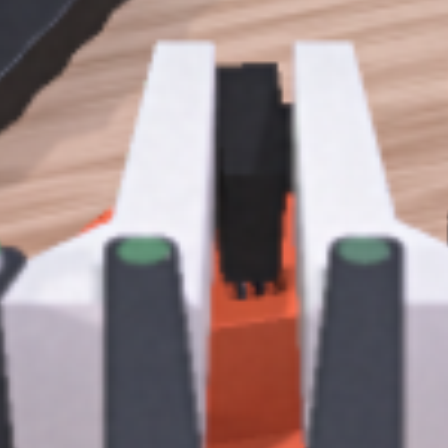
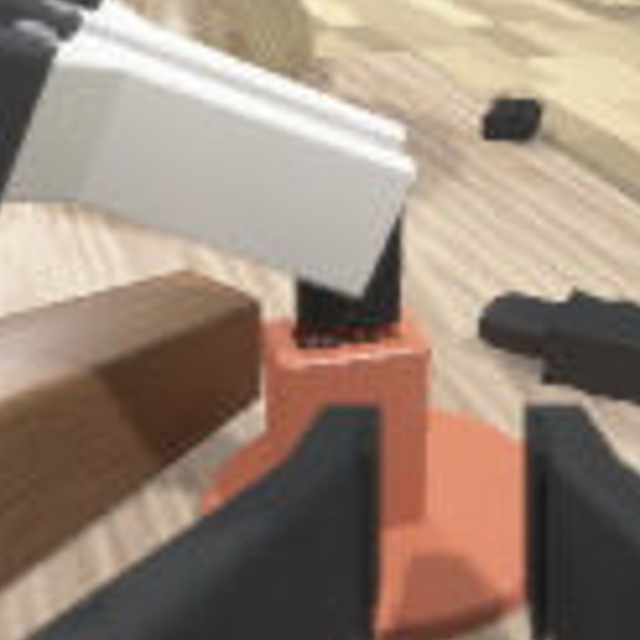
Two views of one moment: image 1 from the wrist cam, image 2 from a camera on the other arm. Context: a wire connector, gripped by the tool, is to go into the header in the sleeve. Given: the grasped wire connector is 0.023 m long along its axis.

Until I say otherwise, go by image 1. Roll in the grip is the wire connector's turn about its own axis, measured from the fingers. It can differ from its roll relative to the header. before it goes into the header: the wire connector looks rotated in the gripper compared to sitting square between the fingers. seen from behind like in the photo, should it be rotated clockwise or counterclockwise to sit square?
clockwise
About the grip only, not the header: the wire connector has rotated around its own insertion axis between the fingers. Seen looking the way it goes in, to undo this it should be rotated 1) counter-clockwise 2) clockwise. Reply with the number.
2
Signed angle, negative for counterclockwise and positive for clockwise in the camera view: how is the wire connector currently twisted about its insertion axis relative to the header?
6°
